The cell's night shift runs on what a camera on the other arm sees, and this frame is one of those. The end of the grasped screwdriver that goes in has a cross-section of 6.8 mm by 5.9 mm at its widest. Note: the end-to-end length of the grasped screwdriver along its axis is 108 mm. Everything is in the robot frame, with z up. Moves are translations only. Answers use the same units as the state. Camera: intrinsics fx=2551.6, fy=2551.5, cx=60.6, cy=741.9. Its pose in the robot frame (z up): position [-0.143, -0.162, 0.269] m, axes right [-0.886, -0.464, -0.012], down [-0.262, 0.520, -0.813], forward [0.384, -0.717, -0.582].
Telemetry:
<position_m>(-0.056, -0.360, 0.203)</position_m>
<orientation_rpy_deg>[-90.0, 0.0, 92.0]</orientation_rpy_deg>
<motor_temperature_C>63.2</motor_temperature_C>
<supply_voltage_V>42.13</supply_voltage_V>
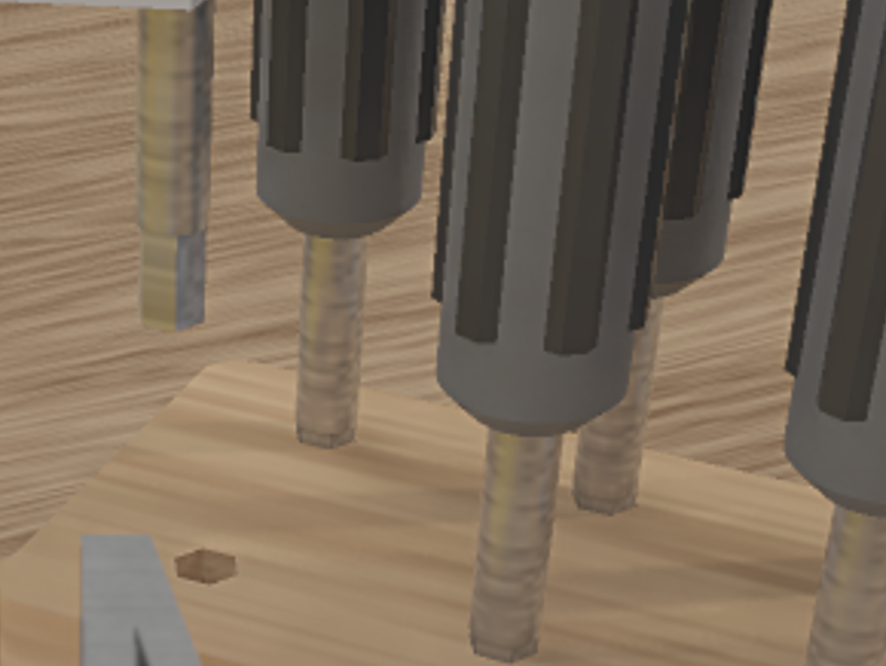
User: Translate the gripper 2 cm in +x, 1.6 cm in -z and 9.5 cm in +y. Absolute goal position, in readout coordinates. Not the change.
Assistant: (-0.036, -0.265, 0.187)
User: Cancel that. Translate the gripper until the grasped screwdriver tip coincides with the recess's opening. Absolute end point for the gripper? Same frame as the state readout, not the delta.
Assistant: (-0.059, -0.362, 0.175)
